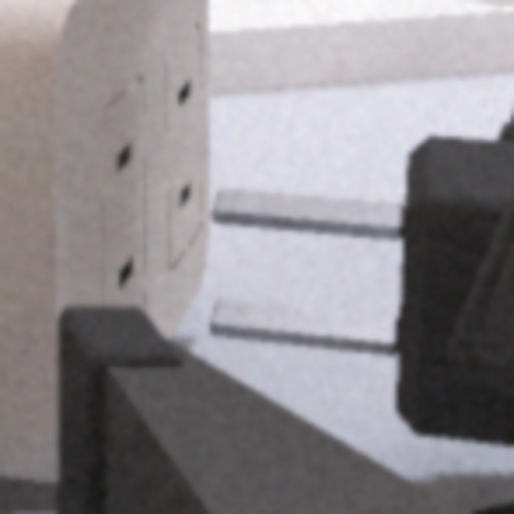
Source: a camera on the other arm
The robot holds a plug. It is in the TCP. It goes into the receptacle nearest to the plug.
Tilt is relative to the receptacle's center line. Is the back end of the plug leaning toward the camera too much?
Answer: No
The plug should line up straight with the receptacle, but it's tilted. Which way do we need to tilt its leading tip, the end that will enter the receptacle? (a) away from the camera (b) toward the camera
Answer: a
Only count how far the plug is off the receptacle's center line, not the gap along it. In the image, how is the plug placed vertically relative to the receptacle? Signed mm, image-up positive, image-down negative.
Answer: -4.1 mm
